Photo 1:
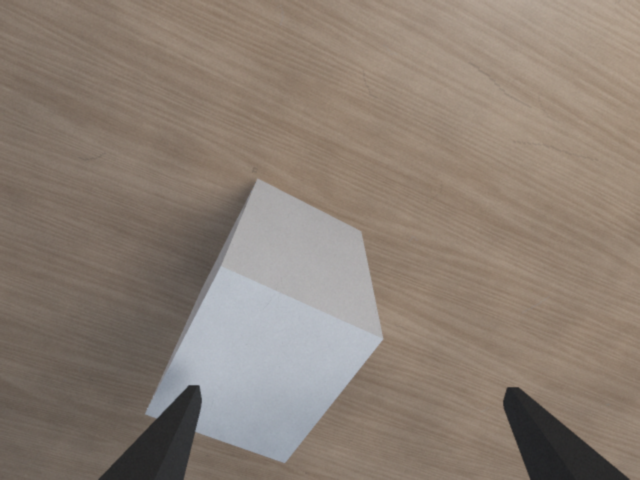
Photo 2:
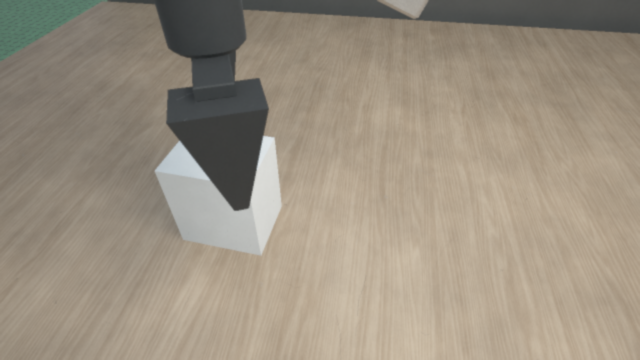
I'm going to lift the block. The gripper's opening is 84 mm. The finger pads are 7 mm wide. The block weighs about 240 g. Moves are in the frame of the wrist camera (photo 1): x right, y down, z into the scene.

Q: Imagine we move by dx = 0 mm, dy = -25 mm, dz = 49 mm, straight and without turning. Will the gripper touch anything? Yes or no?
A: Yes

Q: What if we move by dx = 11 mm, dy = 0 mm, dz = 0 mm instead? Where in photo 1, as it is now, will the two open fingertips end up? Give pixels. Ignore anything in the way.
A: [241, 392] and [545, 394]

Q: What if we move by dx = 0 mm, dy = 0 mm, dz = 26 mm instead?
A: [223, 362] and [470, 364]

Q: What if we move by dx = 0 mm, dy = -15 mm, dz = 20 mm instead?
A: [217, 324] and [476, 325]

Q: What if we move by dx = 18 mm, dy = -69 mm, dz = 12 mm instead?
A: [271, 151] and [545, 154]

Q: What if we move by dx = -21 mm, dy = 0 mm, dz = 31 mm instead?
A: [165, 359] and [405, 361]

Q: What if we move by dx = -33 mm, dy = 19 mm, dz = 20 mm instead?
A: [115, 429] and [374, 430]

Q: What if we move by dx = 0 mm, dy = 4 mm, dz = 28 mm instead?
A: [224, 374] and [468, 375]

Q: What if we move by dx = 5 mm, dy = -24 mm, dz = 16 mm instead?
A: [232, 296] and [499, 298]
